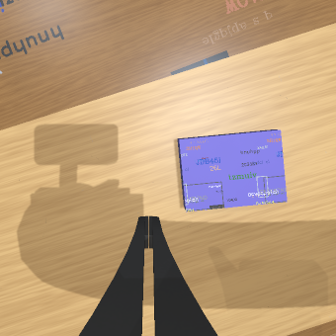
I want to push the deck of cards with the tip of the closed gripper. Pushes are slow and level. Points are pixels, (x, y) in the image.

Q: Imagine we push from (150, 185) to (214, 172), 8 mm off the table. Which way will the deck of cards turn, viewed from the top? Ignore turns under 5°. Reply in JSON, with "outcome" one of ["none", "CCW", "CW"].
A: {"outcome": "none"}

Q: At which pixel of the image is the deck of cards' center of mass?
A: (230, 169)

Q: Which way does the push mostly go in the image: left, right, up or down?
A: right
